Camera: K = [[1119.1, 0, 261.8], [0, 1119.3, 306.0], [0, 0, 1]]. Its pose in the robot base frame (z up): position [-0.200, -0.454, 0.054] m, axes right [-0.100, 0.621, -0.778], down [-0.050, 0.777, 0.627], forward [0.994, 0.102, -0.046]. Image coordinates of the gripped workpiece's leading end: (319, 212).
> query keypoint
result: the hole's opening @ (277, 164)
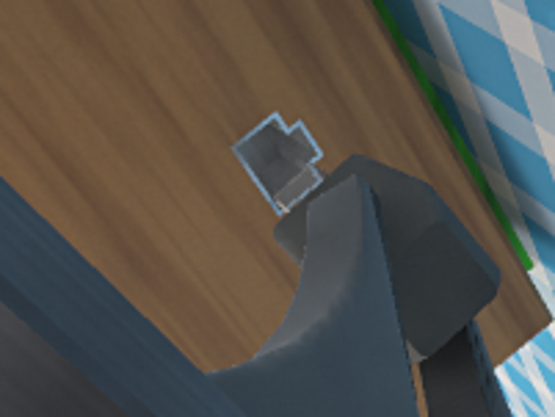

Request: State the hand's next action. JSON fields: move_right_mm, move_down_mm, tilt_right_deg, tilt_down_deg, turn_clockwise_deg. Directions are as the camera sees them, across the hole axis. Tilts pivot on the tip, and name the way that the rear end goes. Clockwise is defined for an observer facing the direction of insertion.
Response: {"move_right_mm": 1.5, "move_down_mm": -1.2, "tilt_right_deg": 9, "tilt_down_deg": 8, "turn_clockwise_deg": 5}
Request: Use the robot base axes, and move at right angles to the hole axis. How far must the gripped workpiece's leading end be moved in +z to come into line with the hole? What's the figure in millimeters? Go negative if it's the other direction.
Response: -2
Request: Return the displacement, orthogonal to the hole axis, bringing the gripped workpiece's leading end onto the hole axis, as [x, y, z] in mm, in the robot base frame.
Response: [-0.1, -0.1, -1.9]
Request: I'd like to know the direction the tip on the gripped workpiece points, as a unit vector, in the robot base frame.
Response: [0.98, -0.21, -0.05]
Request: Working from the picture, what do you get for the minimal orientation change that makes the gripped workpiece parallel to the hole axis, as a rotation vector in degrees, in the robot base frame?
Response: [-1, -3, -12]
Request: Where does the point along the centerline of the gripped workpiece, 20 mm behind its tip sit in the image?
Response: (362, 241)
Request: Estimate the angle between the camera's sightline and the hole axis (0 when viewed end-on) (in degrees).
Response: 26
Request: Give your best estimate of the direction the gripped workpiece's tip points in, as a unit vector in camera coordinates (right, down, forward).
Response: [-0.19, -0.25, 0.95]
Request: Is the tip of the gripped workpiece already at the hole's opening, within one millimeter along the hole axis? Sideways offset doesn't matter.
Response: No
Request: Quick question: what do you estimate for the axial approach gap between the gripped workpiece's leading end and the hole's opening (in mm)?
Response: 19
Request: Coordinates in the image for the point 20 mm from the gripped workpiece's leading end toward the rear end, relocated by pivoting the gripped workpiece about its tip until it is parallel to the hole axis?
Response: (387, 263)
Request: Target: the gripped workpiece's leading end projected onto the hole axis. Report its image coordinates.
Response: (330, 202)
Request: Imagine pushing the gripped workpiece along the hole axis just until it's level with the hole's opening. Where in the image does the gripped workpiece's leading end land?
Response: (267, 173)
